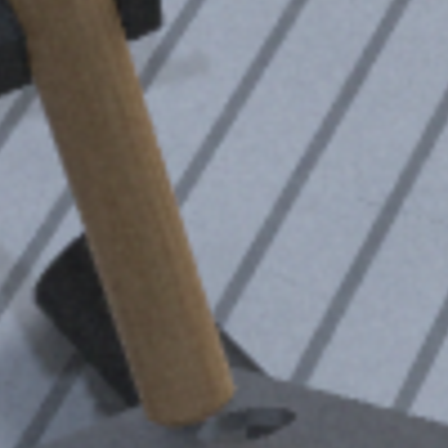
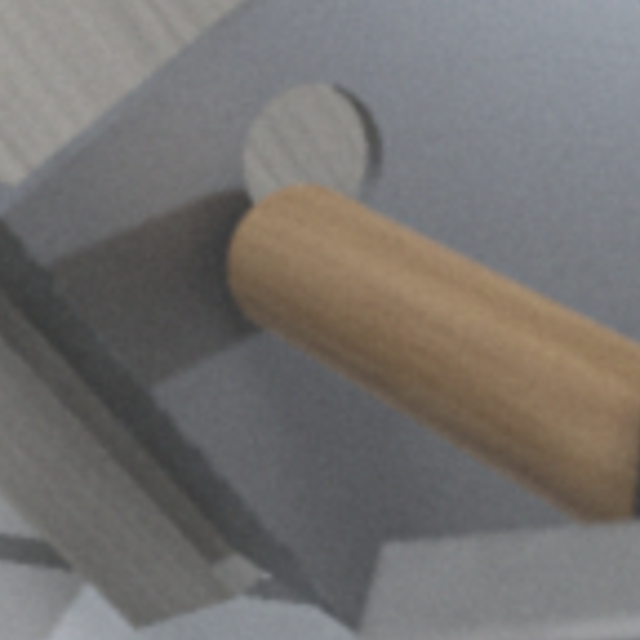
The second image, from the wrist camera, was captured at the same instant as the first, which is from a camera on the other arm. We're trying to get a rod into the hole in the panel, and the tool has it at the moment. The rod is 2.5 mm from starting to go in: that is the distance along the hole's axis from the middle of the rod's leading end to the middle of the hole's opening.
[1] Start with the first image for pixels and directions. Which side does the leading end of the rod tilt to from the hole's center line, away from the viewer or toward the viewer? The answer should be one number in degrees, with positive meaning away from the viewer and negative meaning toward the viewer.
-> 1

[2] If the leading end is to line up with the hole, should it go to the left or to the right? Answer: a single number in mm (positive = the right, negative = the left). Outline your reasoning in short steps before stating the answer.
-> Leading end at [193, 411], hole at [245, 424]
Gap along the axis ≈ 2.5 mm
Pushed straight in, it lands at [195, 424]
Its miss has a component of 48.9 px to the left
Scale that way ≈ 5.82 px/mm
Offset = 48.9 / 5.82 = 8.4 mm
So: 8.4

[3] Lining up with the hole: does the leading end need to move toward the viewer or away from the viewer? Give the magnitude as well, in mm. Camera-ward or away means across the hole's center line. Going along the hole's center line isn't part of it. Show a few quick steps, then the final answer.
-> The first image: leading end at [193, 411], hole at [245, 424]
The second image: leading end at [288, 253], hole at [315, 161]
Let g be the gap along the axis, d the offset away from the first image's camera, and s the offset to the right in the first image
s ≈ -8.4 mm
In the first image it looks 4.3 mm out along the axis: 0.94 g + 0.34 d = 4.3
In the second image it looks 0.1 mm out along the axis: 0.51 g - 0.77 d - 0.39 s = 0.1
Solving: g = 2.5 mm, d = 5.8 mm
So: toward, 5.8 mm

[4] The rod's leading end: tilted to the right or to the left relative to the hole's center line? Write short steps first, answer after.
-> Leading end at [193, 411]
50 mm back along its center line: [108, 149]
If it were straight, that would be at [136, 138]
The difference has a component of 29.6 px to the left
At about 6.1 px/mm, that's 29.6 / 6.1 = 4.9 mm
Its tail end leans asin(4.9 / 50) = 6° that way, so its leading end points to the right
So: right

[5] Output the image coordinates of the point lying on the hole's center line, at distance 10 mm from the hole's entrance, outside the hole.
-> [235, 371]

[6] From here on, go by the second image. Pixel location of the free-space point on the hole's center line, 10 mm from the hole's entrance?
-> [364, 178]

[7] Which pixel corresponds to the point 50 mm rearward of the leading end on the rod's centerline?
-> [584, 419]

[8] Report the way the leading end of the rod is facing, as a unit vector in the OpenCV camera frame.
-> [-0.69, -0.37, 0.62]

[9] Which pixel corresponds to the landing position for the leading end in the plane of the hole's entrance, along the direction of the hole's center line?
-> [277, 248]

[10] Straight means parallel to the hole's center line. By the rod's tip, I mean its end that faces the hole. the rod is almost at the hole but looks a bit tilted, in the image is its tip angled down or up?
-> its tip is angled up.

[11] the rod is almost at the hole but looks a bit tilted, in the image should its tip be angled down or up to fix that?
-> its tip should be angled down.
